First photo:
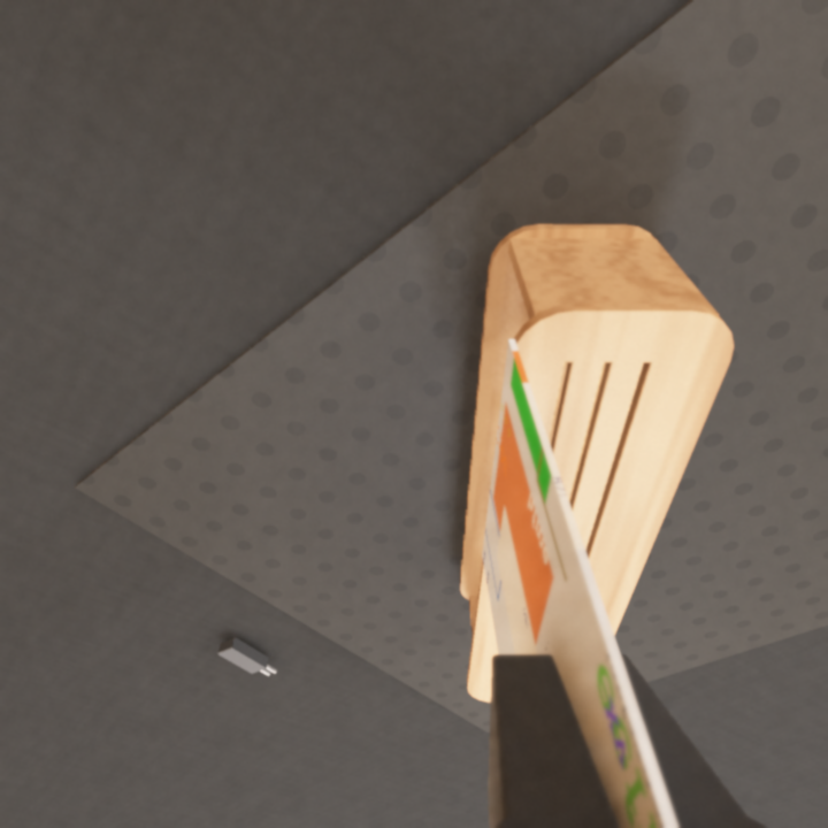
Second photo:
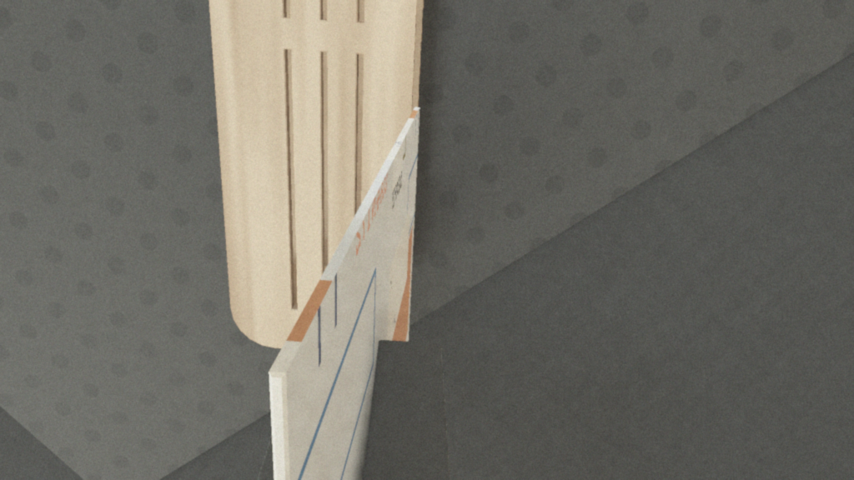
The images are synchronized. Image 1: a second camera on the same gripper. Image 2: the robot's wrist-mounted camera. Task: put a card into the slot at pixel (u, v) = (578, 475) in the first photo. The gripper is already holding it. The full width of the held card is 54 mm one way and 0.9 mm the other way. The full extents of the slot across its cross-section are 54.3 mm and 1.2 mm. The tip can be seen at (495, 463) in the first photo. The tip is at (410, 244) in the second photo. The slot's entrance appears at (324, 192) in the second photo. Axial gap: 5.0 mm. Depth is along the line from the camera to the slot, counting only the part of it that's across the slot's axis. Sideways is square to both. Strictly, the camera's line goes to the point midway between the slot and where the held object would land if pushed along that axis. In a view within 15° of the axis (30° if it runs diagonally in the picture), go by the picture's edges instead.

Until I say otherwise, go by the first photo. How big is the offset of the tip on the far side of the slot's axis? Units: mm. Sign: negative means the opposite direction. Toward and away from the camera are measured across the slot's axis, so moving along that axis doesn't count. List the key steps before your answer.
The first photo: tip at (495, 463), slot at (578, 475)
The second photo: tip at (410, 244), slot at (324, 192)
Let g be the gap along the axis, d the offset away from the first photo's camera, and s the offset to the right in the first photo
s ≈ -14.7 mm
In the first photo it looks -6.0 mm out along the axis: 0.74 g + 0.67 d + 0.06 s = -6.0
In the second photo it looks -0.1 mm out along the axis: 0.35 g - 0.64 d + 0.69 s = -0.1
Solving: g = 4.9 mm, d = -13.0 mm
Answer: -13.0

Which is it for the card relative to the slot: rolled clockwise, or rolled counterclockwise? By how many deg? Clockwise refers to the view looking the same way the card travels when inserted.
0°

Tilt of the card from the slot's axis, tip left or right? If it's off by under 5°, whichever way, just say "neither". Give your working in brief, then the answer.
Tip at (495, 463)
30 mm back along its center line: (527, 609)
If it were straight, that would be at (518, 609)
The difference has a component of 8.2 px right
At about 6.98 px/mm, that's 8.2 / 6.98 = 1.2 mm
Its tail end leans asin(1.2 / 30) = 2° that way, so its tip points left
Answer: neither

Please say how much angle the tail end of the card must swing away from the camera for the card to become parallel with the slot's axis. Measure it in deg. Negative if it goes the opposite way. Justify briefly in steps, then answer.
If it were straight, the card would be seen about 45° from end-on
It's seen about 45° from end-on
Its tail end leans 45 - 45 = 0°
Answer: 0
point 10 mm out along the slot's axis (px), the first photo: (590, 513)
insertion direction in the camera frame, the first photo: [0.00, -0.63, 0.78]
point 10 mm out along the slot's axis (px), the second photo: (314, 208)
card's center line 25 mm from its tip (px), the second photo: (396, 302)
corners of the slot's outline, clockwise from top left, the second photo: (320, 57), (327, 58), (328, 307), (322, 307)
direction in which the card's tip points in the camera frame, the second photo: [0.07, -0.36, 0.93]
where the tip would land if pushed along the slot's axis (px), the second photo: (412, 235)
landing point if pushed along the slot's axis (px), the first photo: (492, 445)
